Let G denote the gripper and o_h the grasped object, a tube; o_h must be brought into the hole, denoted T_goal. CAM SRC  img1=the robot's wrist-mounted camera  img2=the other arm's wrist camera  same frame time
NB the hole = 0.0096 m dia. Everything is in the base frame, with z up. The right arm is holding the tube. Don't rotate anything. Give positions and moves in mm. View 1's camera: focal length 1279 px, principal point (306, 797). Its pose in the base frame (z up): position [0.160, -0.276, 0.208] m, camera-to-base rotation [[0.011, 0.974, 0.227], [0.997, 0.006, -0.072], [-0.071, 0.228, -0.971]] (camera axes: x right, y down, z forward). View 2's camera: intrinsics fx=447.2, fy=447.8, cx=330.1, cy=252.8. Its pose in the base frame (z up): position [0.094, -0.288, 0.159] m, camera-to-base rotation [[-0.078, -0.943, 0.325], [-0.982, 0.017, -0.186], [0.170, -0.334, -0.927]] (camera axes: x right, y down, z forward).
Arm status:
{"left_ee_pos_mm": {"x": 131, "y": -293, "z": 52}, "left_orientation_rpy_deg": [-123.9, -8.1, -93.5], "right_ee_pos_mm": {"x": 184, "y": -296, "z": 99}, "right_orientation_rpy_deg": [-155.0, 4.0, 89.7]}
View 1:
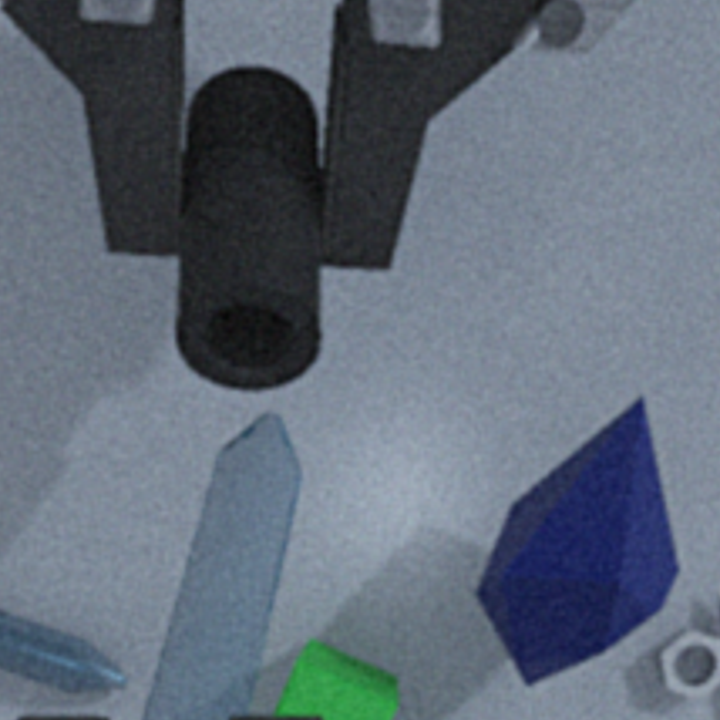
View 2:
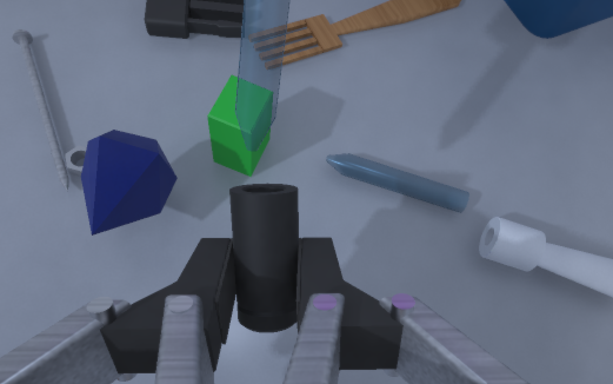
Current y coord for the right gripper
-296

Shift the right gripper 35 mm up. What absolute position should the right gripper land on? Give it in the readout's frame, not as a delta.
{"x": 184, "y": -296, "z": 134}
